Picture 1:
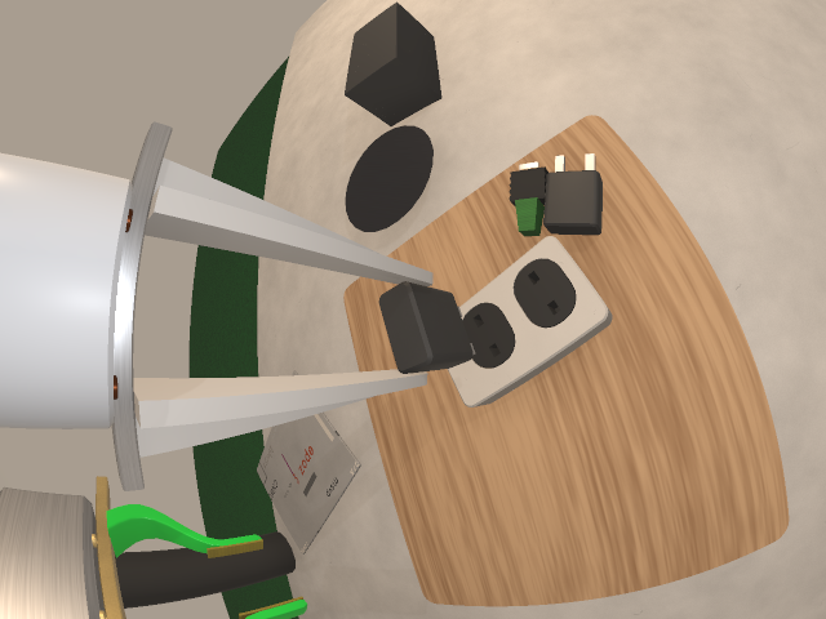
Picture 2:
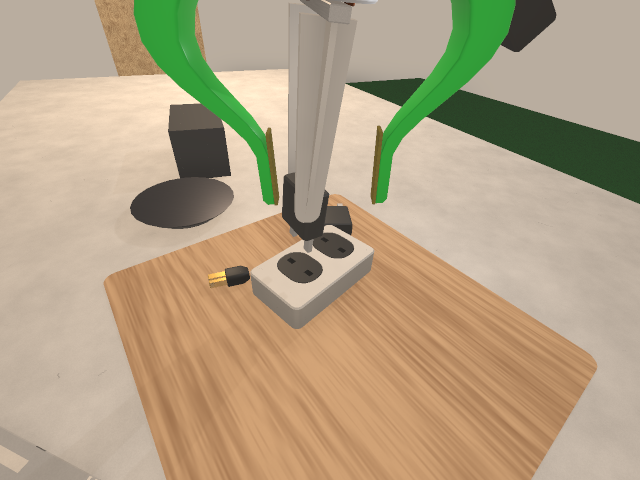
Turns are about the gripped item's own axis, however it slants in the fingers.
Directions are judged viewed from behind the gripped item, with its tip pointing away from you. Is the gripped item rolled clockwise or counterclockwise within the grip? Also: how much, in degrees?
Counterclockwise, 25°

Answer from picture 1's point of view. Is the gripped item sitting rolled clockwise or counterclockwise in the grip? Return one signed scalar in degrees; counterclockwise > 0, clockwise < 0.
25

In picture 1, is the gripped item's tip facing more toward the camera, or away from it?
Away
